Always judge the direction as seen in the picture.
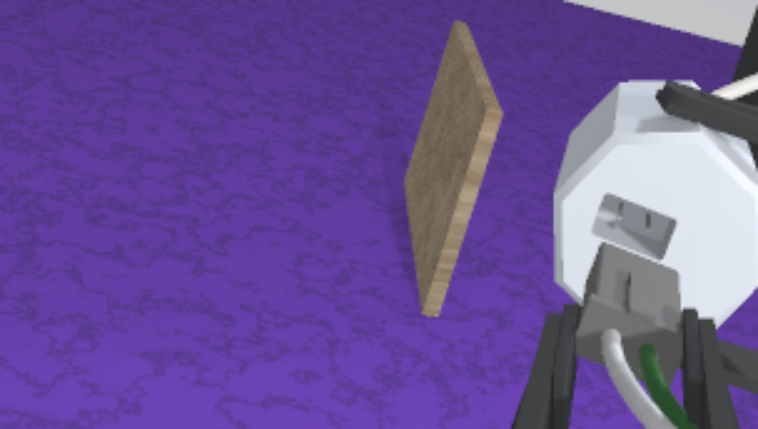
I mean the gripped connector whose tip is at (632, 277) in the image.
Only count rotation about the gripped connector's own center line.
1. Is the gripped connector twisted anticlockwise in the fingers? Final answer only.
no
